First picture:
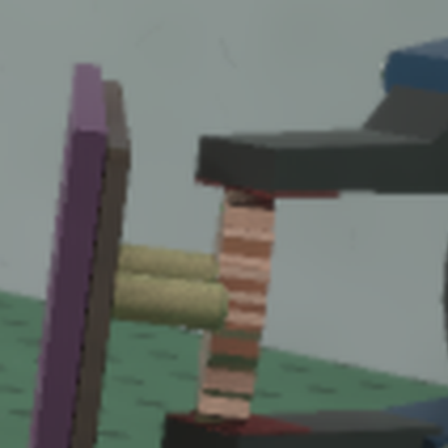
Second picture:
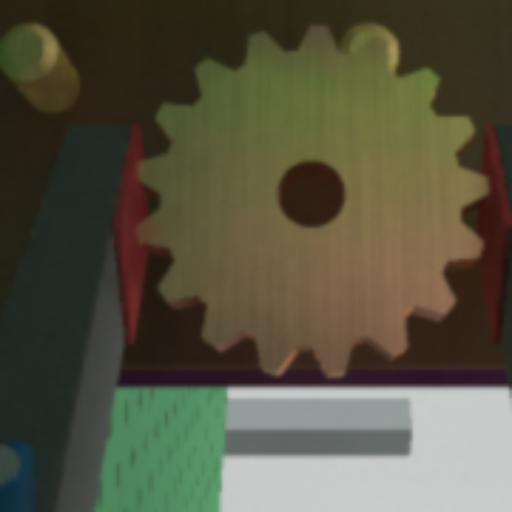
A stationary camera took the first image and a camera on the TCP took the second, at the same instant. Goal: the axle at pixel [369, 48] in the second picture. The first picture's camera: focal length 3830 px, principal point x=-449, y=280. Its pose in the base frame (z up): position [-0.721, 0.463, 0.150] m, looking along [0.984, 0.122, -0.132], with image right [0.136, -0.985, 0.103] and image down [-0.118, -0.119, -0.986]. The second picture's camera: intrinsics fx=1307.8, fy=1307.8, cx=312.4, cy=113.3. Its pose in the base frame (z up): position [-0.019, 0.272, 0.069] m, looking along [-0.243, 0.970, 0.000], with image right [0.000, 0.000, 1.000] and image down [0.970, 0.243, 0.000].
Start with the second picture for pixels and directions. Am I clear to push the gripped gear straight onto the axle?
No. Shift the gripped gear 7.3 mm right and 20.3 mm up in the image. Then slide it straight on.
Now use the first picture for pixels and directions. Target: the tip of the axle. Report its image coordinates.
x=217, y=277
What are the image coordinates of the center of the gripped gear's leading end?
x=210, y=304
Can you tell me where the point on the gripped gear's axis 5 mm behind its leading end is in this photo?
x=239, y=308
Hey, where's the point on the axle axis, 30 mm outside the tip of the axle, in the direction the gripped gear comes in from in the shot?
x=397, y=298
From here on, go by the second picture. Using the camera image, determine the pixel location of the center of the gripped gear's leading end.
x=311, y=206
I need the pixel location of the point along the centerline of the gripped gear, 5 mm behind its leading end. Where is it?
x=311, y=199
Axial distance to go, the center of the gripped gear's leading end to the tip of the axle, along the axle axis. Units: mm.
0.3 mm
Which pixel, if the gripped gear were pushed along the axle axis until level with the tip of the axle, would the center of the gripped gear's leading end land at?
x=311, y=207
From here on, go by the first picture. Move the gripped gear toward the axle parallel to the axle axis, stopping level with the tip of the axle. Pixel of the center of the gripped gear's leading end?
x=208, y=304
